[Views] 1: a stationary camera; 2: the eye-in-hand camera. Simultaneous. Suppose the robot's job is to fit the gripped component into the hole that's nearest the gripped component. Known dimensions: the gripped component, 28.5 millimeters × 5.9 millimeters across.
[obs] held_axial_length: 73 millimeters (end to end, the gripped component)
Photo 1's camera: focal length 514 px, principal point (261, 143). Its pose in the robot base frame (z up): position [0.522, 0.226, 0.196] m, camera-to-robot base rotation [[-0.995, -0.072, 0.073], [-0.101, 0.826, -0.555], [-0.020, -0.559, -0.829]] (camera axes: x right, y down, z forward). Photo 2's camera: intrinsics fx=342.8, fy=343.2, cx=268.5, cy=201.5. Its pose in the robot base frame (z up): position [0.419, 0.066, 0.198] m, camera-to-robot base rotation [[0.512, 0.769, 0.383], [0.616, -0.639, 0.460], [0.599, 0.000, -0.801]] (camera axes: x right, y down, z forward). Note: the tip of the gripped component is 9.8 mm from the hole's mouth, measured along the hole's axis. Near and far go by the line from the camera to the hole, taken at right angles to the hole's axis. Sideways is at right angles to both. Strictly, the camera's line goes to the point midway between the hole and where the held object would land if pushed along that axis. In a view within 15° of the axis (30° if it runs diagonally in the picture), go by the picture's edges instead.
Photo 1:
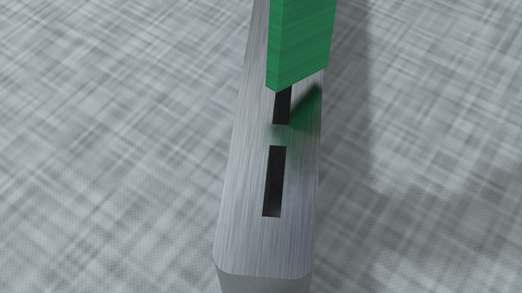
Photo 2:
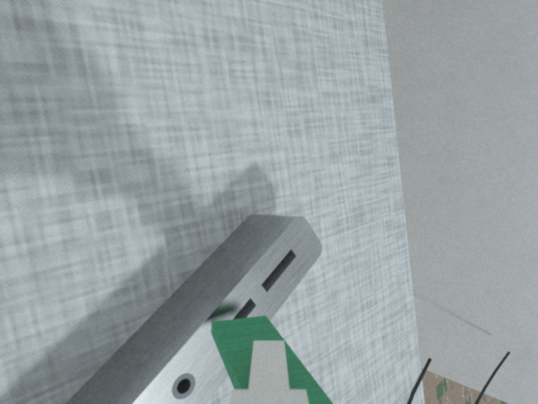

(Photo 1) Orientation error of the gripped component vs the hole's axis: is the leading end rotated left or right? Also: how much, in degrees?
2° left
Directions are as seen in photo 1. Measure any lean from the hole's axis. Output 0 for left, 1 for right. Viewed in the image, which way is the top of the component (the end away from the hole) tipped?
1
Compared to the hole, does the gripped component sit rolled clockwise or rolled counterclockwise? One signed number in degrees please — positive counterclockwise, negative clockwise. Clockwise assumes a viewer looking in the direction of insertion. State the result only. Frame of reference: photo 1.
-40
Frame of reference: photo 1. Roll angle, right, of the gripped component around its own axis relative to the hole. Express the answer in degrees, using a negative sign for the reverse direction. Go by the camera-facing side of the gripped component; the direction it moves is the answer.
-40
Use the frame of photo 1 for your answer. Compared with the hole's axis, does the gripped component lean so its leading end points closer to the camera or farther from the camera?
closer
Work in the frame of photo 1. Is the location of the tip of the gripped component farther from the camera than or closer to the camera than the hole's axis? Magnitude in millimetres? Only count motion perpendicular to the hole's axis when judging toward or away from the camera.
1.2 mm farther
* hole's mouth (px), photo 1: (283, 94)
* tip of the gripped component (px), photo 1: (297, 76)
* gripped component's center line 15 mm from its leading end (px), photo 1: (301, 40)
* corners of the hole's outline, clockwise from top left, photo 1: (278, 67), (293, 68), (288, 125), (271, 124)
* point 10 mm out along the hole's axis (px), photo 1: (283, 77)
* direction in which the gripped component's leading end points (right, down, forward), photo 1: [-0.04, 0.78, 0.63]
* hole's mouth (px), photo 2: (236, 322)
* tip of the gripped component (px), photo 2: (239, 323)
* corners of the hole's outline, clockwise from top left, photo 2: (250, 297), (256, 305), (221, 348), (214, 341)
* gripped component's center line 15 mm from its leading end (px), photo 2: (248, 339)
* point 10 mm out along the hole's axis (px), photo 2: (246, 327)
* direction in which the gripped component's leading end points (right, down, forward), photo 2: [-0.37, -0.17, 0.91]
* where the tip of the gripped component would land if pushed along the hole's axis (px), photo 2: (229, 318)
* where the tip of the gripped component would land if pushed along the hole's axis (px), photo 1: (296, 93)
